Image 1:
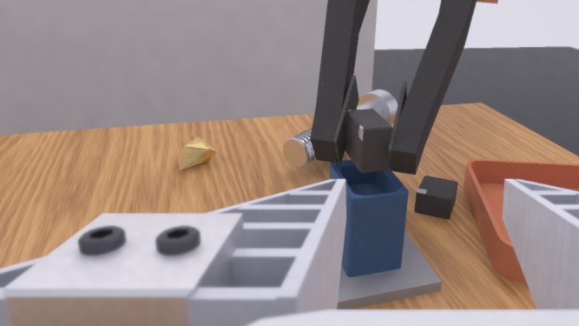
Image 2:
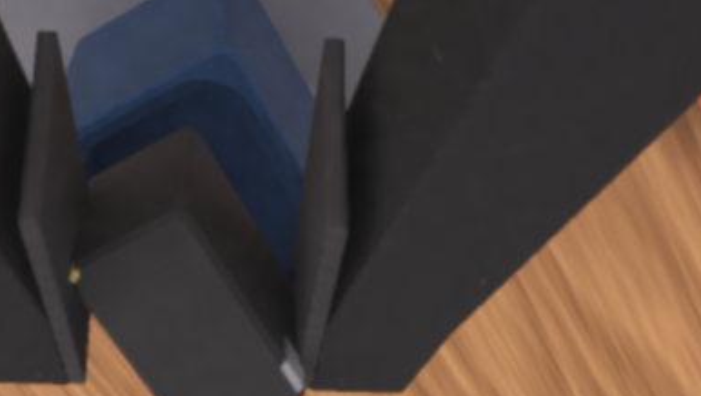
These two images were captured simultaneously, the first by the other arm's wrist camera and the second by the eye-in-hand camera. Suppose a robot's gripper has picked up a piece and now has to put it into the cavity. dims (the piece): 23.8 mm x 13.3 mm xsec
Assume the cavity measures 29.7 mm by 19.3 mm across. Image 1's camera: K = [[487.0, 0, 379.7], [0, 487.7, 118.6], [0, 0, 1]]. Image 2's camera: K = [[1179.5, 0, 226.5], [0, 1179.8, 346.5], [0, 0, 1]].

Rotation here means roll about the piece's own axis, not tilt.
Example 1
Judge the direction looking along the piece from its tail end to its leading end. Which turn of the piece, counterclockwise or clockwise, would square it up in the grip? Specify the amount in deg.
Clockwise, 31°
